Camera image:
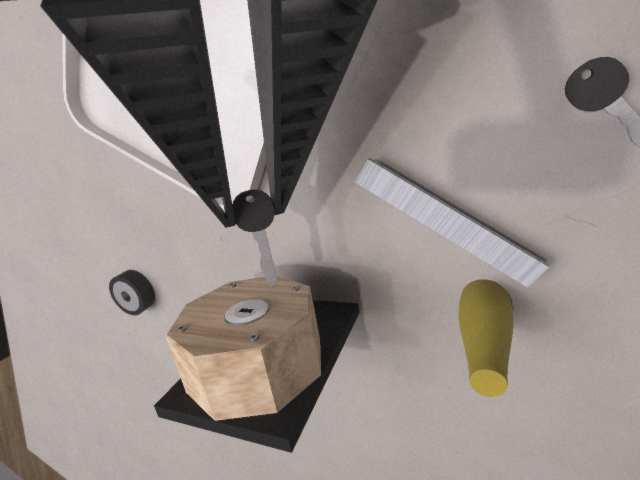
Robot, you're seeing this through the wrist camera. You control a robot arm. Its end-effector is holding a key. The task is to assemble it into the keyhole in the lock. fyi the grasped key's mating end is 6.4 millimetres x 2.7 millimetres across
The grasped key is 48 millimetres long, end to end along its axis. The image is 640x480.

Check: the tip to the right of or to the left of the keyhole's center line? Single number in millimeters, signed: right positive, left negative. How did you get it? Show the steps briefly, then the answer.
Tip at (271, 284), keyhole at (246, 310)
Gap along the axis ≈ 7.0 mm
Pushed straight in, it lands at (274, 296)
Its miss has a component of 30.8 px right
Scale that way ≈ 2.07 px/mm
Offset = 30.8 / 2.07 = 14.9 mm
Answer: 14.9
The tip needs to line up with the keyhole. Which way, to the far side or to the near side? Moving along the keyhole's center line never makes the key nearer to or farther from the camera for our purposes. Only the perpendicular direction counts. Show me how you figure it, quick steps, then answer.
Tip at (271, 284), keyhole at (246, 310)
Gap along the axis ≈ 7.0 mm
Pushed straight in, it lands at (274, 296)
Its miss has a component of 5.9 px to the far side
Scale that way ≈ 0.97 px/mm
Offset = 5.9 / 0.97 = 6.1 mm
Answer: Near side
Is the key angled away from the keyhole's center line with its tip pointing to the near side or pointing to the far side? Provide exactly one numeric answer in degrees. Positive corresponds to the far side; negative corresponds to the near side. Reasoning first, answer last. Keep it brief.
If it were straight, the key would be seen about 64° from end-on
It's seen about 64° from end-on
Its rear end leans 64 - 64 = 0°
Answer: 0
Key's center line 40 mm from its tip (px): (252, 208)
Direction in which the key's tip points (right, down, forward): [0.18, 0.92, 0.36]
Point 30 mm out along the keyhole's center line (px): (231, 253)
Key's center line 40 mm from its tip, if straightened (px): (254, 207)
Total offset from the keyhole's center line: 16.1 mm
